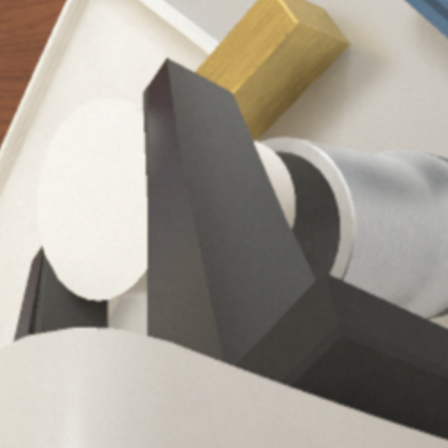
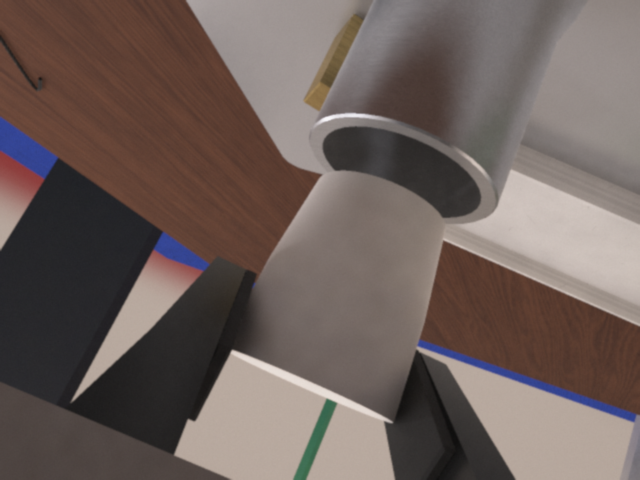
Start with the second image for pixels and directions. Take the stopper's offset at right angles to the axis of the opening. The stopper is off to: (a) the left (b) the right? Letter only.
a

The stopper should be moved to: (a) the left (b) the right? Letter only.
b

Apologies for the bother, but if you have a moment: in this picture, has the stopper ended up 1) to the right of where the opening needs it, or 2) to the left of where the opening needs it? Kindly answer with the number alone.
2

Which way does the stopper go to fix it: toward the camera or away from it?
Toward the camera, 6.6 mm.

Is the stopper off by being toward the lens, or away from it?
Away from the lens, 6.6 mm.
